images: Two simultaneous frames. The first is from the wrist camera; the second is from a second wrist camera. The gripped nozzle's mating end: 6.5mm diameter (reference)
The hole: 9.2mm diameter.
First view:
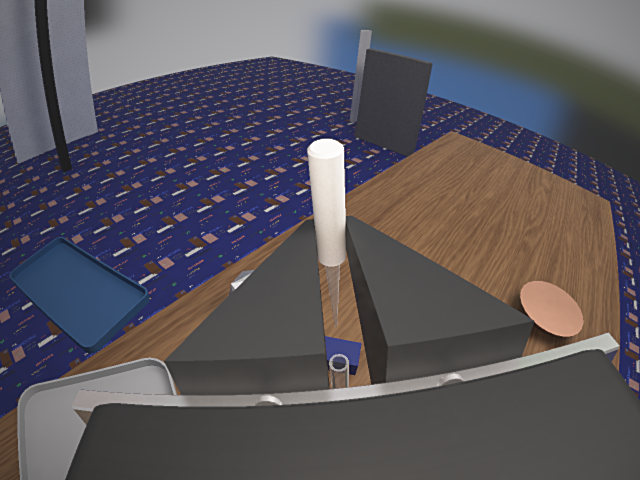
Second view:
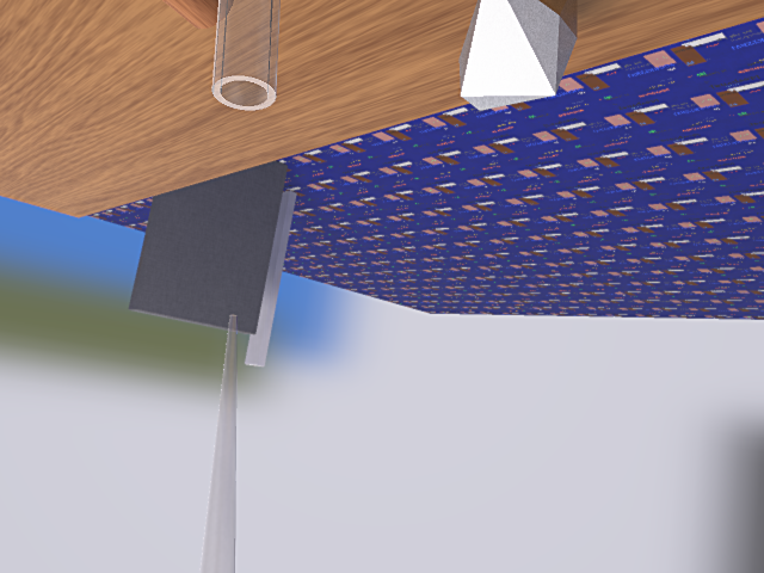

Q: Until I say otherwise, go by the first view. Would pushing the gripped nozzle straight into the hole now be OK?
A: Yes. It's lined up and straight, so slide it straight in.
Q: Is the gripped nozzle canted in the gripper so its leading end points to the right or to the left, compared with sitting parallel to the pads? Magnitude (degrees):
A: 0 degrees
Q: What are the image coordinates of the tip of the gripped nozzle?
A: (335, 326)
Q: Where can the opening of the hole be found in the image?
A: (339, 362)
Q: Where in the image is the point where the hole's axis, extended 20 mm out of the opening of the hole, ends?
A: (338, 347)
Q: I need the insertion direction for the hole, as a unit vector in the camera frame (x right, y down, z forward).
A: [0.07, 0.71, 0.70]
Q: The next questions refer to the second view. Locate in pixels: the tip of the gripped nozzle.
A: (233, 315)
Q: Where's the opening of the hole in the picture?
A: (244, 93)
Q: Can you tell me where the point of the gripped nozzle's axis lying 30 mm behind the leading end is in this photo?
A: (222, 494)
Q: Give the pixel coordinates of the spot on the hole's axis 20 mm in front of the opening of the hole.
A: (238, 188)
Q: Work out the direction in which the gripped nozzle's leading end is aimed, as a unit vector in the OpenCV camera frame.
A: [0.00, -0.96, 0.28]
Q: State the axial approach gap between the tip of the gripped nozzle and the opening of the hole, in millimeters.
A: 44.5 mm
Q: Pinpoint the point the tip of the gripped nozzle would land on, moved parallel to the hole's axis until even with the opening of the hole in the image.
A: (246, 91)
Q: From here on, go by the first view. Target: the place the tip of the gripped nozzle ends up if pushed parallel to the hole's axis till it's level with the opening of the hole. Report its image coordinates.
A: (338, 364)
